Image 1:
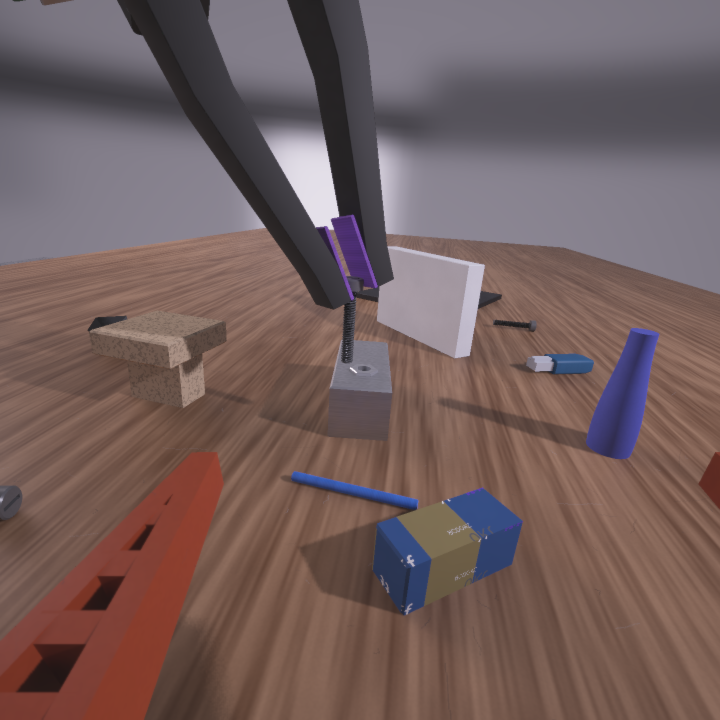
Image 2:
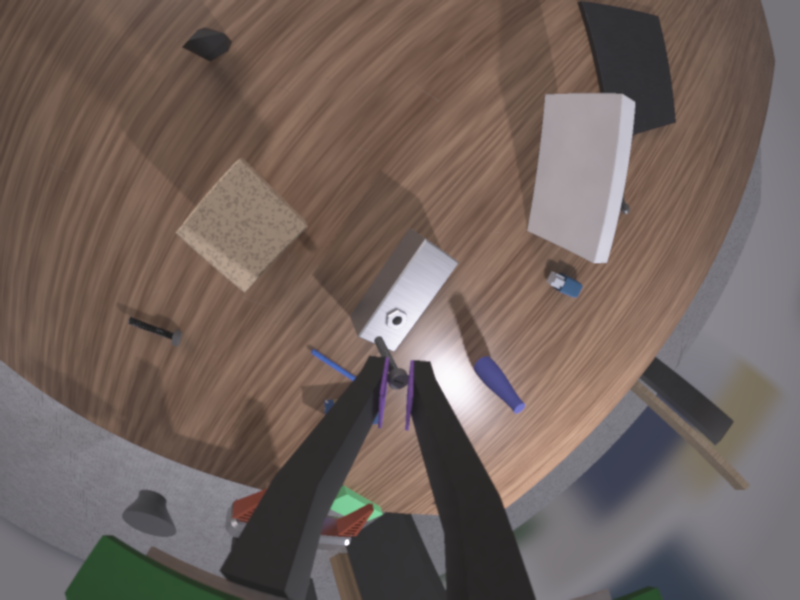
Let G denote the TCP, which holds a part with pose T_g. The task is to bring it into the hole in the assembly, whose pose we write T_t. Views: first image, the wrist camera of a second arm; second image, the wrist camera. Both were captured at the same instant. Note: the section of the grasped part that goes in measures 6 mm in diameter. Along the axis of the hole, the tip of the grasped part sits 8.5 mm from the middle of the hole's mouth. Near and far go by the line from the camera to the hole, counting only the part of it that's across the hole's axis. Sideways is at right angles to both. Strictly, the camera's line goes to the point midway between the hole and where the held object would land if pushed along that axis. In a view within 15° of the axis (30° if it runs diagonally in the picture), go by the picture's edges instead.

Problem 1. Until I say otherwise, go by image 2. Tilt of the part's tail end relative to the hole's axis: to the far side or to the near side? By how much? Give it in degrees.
0°
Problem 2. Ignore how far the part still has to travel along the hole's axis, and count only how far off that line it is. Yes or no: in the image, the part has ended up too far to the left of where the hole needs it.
Yes
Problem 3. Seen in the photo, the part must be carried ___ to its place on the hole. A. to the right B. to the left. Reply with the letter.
A
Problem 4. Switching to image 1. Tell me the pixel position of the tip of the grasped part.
[346, 361]
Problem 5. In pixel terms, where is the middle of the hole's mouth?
[363, 368]
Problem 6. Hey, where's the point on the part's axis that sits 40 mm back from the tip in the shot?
[351, 279]
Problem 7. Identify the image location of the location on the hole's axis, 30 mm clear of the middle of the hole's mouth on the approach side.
[368, 313]
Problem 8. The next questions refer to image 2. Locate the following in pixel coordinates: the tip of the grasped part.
[378, 339]
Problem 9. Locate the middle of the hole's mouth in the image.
[397, 320]
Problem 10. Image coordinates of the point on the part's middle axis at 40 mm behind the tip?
[399, 381]
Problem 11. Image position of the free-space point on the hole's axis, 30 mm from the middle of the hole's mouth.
[414, 347]
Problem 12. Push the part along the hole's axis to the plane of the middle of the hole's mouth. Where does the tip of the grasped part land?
[374, 332]
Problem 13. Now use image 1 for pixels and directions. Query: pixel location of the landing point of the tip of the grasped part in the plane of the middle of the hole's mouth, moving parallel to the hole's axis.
[345, 377]
